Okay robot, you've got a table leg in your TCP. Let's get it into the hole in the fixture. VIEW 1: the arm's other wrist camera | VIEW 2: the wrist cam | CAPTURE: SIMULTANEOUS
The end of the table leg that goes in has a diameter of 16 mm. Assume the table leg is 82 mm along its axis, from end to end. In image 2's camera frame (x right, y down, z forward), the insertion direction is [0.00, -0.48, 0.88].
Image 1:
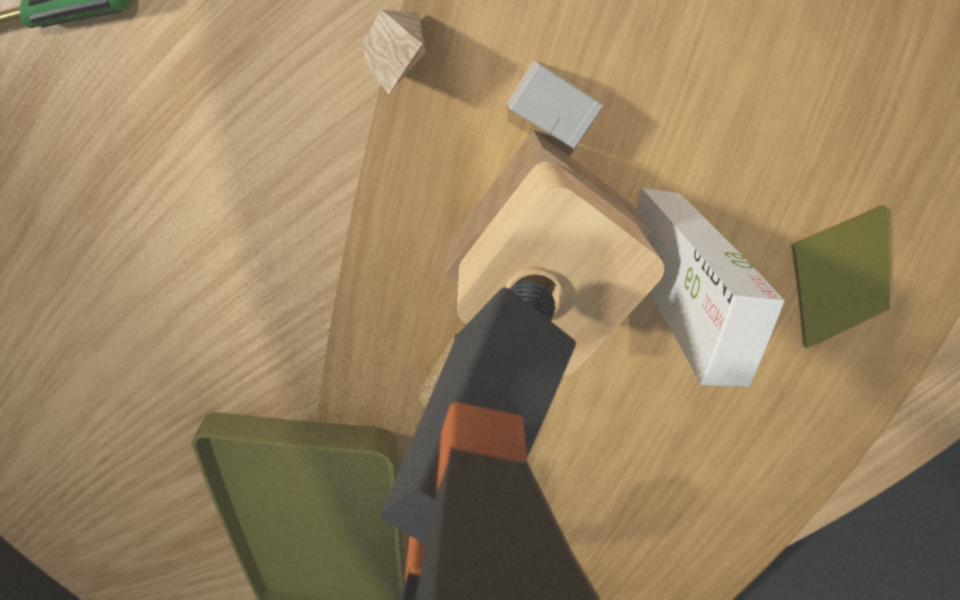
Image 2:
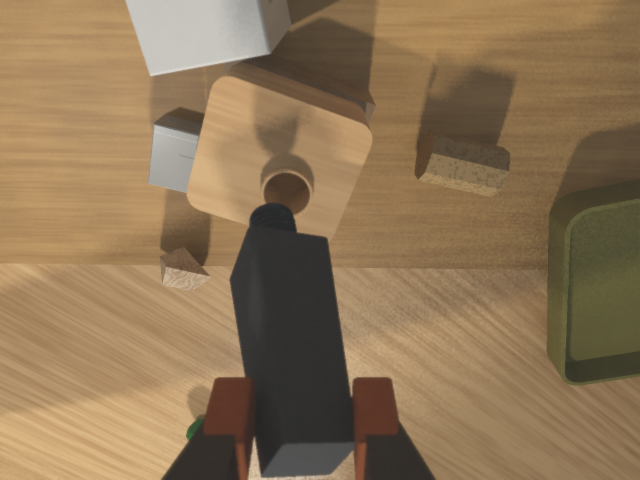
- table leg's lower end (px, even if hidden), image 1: (530, 301)
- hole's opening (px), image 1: (534, 297)
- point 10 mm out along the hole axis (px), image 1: (537, 312)
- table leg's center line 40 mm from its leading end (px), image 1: (493, 389)
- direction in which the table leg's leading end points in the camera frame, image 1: [0.30, -0.54, 0.78]
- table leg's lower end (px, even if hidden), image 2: (271, 218)
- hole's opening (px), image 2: (286, 194)
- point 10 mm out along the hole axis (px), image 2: (284, 205)
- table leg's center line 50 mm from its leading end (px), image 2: (290, 340)
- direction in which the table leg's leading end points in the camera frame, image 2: [-0.17, -0.69, 0.70]
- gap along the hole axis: 12 mm
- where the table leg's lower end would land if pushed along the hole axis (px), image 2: (274, 204)
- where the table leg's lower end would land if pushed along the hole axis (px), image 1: (527, 282)
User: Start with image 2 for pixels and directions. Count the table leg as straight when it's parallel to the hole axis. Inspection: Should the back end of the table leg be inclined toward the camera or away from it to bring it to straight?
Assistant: The back end should be inclined 13.9° toward the camera.
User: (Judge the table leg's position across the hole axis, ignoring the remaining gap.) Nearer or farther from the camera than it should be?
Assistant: farther
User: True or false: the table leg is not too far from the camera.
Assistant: False
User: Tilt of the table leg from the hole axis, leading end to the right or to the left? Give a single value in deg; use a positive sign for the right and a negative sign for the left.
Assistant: -13.1
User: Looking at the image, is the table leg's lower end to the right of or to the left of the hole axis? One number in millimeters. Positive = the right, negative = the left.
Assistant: -4
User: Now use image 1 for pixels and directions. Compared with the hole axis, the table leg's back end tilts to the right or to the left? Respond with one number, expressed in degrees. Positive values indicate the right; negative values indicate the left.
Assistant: -19.0
